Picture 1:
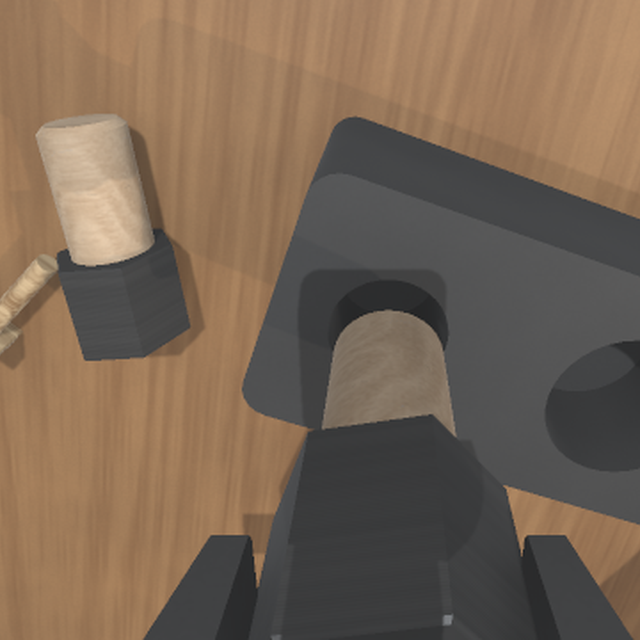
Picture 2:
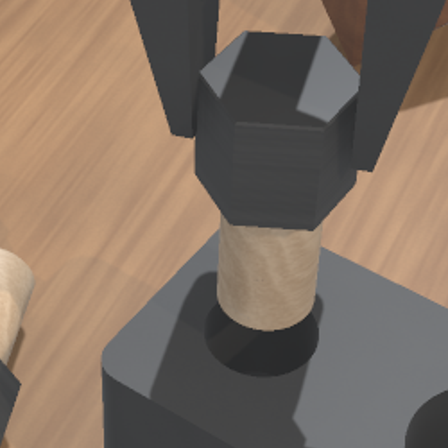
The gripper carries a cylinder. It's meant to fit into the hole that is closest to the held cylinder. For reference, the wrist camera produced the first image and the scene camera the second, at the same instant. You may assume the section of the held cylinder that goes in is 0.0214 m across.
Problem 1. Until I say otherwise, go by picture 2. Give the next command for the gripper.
It's lined up and straight, so slide it straight in.

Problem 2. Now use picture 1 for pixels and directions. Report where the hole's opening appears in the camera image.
(388, 333)

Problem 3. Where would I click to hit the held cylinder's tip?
(388, 352)

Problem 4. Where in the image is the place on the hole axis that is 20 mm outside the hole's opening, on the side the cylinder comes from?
(388, 394)

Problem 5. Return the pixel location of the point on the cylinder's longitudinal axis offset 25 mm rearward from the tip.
(388, 444)

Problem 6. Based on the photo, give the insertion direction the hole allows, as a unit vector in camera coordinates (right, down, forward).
[0.00, -0.35, 0.93]

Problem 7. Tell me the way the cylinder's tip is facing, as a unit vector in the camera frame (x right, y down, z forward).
[0.00, -0.35, 0.93]

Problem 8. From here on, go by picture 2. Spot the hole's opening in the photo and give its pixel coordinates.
(261, 331)

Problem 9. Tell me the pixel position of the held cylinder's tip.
(265, 299)

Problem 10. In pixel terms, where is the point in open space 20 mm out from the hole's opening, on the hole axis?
(266, 270)

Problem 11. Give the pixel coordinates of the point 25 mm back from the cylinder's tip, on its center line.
(271, 218)

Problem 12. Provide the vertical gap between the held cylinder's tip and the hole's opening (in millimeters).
9

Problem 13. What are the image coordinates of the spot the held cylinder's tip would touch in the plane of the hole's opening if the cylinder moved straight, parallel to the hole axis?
(263, 326)

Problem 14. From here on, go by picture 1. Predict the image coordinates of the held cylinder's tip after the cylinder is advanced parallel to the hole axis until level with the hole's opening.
(388, 327)

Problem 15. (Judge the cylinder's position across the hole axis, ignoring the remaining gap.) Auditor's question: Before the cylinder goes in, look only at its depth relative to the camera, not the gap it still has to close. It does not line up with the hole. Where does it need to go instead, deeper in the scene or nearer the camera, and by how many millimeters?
Deeper in the scene, 2 mm

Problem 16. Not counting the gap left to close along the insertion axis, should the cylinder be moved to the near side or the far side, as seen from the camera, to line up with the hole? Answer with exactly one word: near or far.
far
